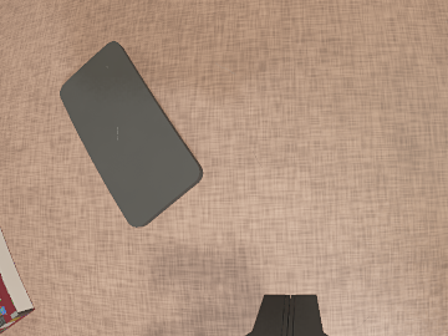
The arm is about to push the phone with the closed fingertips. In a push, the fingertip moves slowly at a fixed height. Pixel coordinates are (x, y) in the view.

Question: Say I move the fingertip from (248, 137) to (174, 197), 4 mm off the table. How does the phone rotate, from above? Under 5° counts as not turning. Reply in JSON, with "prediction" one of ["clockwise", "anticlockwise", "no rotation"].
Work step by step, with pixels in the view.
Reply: In the view, it goes mostly left.
The center of mass is at (122, 128).
The push's line passes below the center of mass.
Pushing left, below the center of mass, turns it clockwise.
Answer: {"prediction": "clockwise"}
